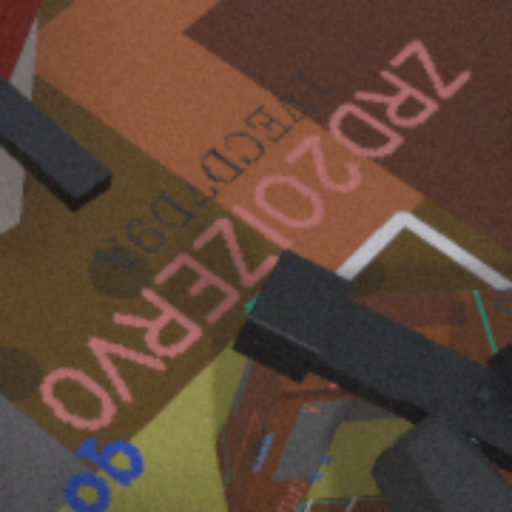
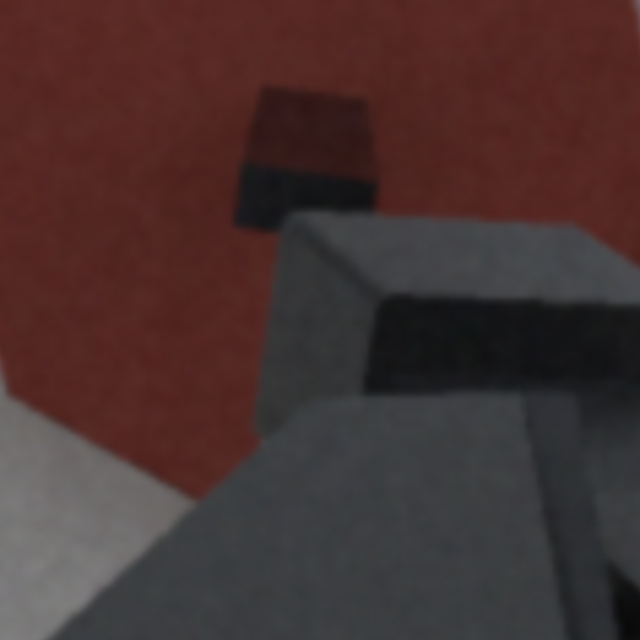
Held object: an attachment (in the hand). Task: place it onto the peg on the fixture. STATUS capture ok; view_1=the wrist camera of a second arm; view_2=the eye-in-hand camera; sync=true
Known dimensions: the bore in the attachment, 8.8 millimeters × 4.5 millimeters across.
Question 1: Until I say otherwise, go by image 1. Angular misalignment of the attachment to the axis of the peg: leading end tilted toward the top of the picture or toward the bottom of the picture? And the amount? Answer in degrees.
Down, 15 degrees
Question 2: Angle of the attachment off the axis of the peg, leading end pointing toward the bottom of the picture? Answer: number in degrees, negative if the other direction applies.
+15
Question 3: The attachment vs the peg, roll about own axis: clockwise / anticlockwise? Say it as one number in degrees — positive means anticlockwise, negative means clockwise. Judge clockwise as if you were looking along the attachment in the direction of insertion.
+1
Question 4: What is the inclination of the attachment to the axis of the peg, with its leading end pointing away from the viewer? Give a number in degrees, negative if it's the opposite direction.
-15
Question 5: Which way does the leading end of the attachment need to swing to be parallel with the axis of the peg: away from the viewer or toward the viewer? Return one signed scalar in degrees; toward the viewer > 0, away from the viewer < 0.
-15
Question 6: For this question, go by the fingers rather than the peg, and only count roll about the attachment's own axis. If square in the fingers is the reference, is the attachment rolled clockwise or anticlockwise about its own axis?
Clockwise
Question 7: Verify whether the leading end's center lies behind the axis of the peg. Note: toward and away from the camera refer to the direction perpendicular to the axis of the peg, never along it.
Yes
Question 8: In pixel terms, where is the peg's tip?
(93, 193)
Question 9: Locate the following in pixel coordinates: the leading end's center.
(257, 298)
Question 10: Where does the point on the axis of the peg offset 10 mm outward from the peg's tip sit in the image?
(136, 231)
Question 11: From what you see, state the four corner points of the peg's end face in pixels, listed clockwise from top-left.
(75, 198), (112, 173), (110, 187), (73, 213)
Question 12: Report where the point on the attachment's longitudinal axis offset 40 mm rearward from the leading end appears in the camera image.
(497, 418)
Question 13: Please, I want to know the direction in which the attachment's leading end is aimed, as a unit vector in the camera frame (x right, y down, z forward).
[-0.87, -0.46, 0.17]
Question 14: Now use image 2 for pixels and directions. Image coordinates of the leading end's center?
(418, 329)
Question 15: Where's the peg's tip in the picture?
(305, 205)
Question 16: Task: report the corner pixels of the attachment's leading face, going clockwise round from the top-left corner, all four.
(280, 208), (585, 225), (545, 441), (248, 436)
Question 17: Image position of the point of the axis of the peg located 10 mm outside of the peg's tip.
(303, 233)
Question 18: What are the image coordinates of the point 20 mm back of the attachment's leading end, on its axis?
(609, 497)
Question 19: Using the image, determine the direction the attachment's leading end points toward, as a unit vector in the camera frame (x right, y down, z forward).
[-0.36, -0.36, 0.86]
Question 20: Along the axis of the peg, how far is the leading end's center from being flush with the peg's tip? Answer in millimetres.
31 mm
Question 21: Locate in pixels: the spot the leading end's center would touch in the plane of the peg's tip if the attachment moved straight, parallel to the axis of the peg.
(399, 218)
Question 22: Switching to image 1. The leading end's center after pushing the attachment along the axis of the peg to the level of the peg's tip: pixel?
(117, 175)
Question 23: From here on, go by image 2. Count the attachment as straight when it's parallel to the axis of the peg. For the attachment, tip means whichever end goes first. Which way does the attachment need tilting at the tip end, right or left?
Right
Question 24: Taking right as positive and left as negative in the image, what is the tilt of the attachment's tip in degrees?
-20°
